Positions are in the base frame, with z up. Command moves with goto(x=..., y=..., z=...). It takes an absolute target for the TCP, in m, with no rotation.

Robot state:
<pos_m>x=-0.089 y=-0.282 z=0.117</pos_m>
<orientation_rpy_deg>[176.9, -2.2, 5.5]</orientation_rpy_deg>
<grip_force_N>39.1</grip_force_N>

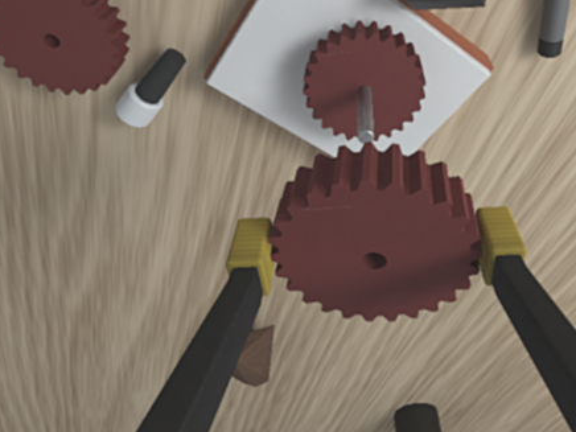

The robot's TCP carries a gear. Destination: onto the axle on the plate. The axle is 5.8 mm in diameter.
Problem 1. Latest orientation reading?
[176.9, -2.2, 5.5]
